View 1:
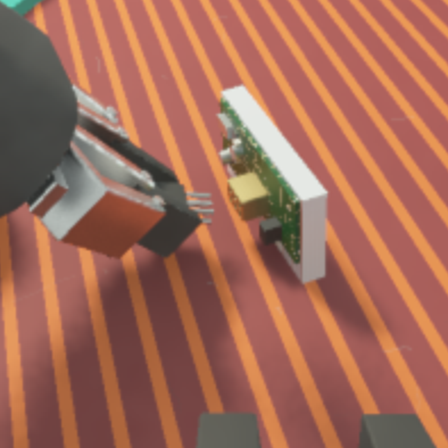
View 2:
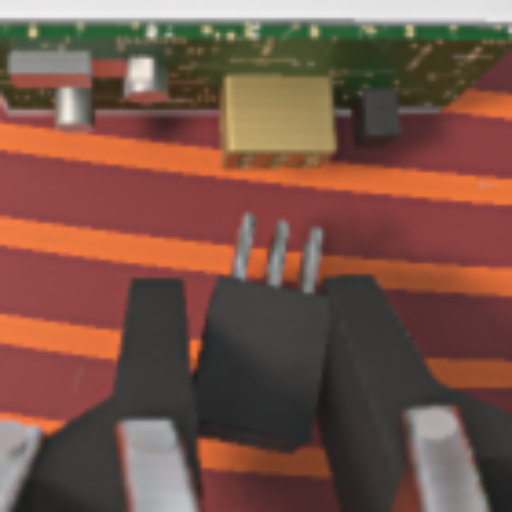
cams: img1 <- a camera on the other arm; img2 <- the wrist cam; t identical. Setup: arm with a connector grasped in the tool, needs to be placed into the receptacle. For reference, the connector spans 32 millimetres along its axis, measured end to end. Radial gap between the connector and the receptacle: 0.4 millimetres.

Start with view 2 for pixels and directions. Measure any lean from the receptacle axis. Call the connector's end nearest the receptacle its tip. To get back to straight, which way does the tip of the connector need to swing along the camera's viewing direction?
Toward the camera

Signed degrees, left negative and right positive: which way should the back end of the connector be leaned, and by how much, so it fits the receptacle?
+10.1°
